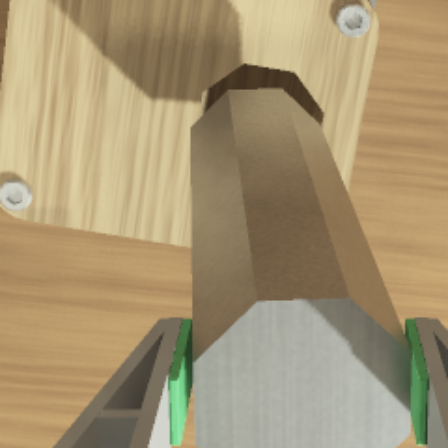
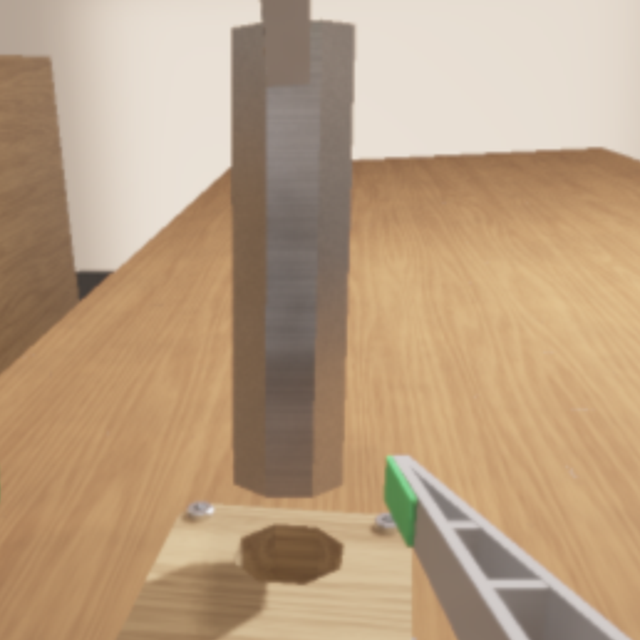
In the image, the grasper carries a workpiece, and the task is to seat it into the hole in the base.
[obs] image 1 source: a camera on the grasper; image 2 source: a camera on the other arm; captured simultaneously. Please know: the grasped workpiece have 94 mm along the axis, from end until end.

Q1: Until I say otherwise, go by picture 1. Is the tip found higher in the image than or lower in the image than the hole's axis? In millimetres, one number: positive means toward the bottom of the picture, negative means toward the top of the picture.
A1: 0.1
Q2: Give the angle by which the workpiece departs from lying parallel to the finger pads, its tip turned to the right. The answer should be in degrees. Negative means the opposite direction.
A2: -5
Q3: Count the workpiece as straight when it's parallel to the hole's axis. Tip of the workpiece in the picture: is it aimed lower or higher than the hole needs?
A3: higher
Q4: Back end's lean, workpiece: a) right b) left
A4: a
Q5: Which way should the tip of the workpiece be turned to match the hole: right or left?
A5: Right
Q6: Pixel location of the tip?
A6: (255, 152)
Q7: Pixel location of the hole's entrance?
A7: (259, 127)
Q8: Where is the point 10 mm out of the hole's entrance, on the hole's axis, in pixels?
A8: (257, 139)
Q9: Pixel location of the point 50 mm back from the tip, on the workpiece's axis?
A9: (274, 251)
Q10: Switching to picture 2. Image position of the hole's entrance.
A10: (288, 552)
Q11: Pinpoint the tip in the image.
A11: (286, 476)
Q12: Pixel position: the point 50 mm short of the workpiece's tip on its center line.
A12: (289, 254)
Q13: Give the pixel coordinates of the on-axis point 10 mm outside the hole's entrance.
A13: (287, 514)
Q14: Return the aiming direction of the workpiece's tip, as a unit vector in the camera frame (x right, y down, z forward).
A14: [0.02, 0.97, 0.24]
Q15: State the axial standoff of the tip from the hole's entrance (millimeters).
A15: 19.8 mm
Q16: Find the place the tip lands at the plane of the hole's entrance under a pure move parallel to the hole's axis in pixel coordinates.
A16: (289, 552)
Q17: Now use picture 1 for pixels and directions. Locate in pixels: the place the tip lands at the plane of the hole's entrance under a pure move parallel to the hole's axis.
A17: (259, 127)
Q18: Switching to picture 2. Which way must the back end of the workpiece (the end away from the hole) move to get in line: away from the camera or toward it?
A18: Toward it
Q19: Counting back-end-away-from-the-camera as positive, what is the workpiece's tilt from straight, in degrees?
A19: 5 degrees
